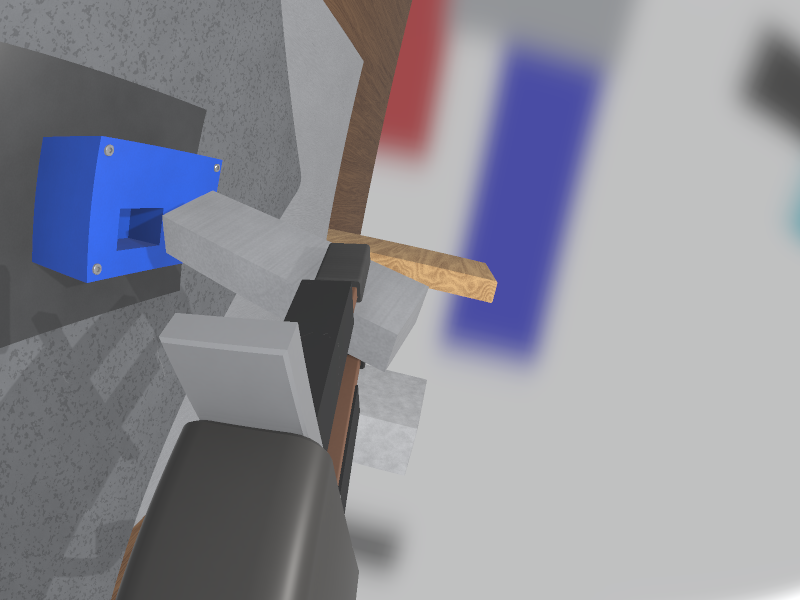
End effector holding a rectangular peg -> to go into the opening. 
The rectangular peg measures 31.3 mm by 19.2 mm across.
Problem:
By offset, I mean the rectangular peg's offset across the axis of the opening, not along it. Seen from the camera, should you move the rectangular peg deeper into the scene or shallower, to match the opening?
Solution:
Shallower
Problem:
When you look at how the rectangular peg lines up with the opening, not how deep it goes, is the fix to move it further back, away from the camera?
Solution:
No
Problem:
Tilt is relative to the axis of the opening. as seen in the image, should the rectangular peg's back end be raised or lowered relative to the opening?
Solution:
it should be raised.
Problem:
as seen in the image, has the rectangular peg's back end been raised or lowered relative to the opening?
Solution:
it's been lowered.
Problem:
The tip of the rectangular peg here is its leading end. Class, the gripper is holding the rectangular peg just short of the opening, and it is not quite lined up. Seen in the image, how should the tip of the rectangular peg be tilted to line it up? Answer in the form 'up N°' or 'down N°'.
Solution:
down 11°
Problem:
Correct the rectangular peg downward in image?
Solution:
Yes
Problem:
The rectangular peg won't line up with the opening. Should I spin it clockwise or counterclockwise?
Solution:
Spin it 25° clockwise.
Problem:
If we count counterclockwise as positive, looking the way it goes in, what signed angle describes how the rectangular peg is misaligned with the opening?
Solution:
25°
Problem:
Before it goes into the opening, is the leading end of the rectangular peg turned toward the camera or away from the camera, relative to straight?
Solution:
away
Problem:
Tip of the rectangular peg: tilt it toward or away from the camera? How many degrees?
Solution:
Toward, 5°
